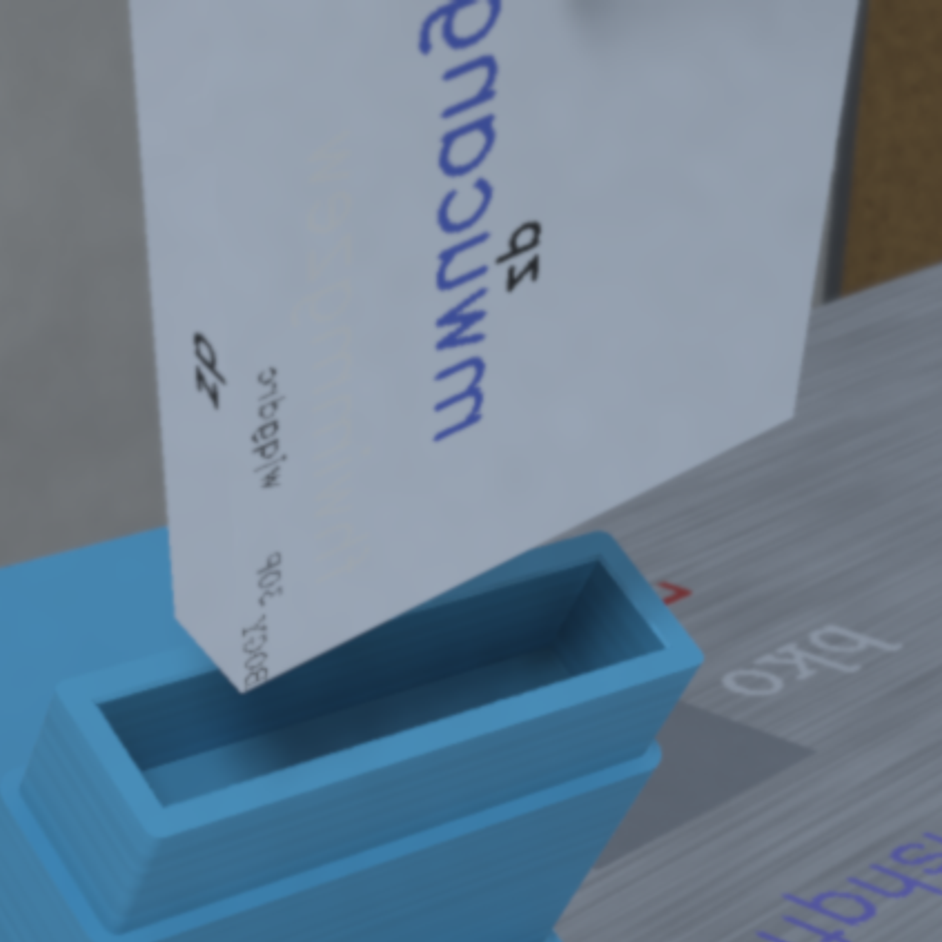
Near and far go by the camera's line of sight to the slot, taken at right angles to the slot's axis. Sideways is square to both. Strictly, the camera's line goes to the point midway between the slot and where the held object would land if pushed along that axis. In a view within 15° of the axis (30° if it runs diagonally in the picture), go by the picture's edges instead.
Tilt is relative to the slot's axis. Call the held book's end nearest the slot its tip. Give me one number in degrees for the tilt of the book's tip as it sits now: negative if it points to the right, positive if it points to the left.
-17°
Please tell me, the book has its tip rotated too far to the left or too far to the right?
Too far to the right.
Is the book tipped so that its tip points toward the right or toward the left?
Its tip points toward the right.
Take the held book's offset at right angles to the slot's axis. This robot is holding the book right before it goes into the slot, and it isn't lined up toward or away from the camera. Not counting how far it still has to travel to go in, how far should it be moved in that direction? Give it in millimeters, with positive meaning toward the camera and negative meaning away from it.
-5.8 mm
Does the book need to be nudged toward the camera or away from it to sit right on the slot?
Away from it
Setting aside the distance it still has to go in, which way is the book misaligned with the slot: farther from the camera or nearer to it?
Nearer
